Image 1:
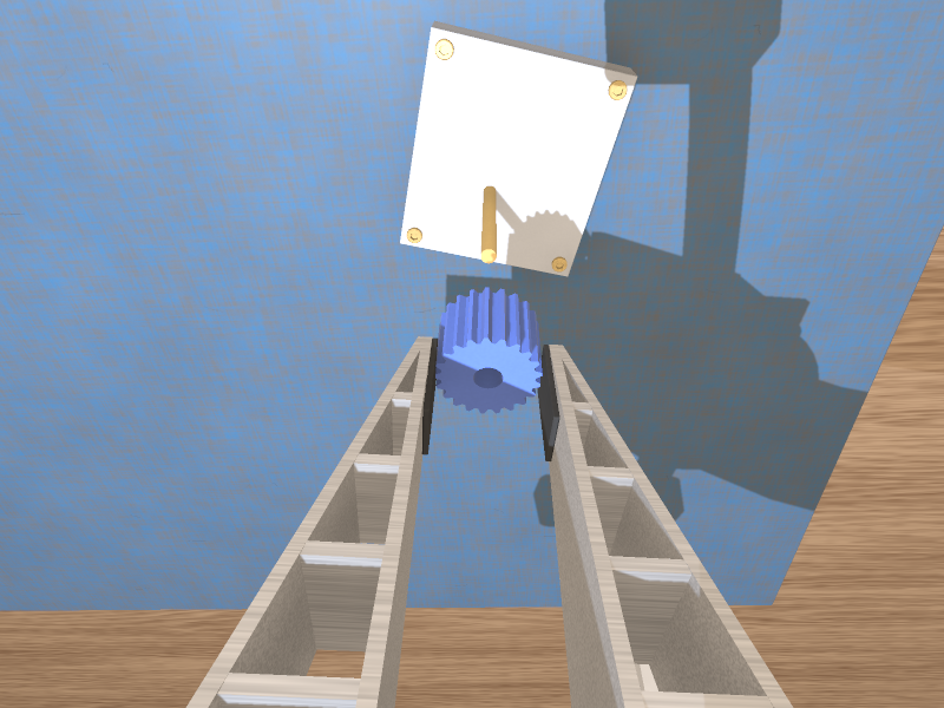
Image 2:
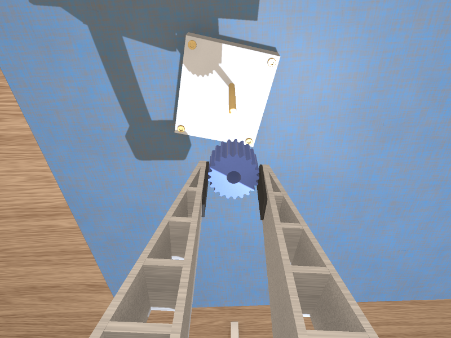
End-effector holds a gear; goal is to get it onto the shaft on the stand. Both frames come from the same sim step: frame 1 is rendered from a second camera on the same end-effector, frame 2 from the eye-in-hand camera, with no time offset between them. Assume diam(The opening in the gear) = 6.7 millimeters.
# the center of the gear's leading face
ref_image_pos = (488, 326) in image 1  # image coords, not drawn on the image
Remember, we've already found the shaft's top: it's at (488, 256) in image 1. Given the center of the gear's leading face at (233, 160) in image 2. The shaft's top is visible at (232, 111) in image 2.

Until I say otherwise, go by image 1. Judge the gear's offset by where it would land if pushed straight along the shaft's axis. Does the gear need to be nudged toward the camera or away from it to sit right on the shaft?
Away from it

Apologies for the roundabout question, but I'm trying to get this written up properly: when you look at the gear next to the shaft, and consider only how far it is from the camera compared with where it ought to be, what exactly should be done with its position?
Move it farther from the camera

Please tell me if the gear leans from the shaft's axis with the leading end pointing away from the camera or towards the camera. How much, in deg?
towards, 6 degrees

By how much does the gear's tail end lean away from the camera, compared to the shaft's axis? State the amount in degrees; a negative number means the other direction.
+6
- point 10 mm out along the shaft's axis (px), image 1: (488, 272)
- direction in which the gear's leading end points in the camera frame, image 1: [0.02, -0.68, 0.74]
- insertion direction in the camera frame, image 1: [0.02, -0.60, 0.80]
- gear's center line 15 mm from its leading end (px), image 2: (233, 174)
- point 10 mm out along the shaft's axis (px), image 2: (232, 118)
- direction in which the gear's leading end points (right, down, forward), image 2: [0.00, -0.46, 0.89]
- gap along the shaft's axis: 48.1 mm
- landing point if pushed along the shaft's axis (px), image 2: (231, 121)
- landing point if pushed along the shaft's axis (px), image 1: (490, 237)

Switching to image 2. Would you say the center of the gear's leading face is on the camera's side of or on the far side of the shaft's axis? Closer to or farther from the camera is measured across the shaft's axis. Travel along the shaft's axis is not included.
far side

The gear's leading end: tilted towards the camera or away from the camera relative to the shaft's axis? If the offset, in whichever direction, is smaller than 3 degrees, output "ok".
away
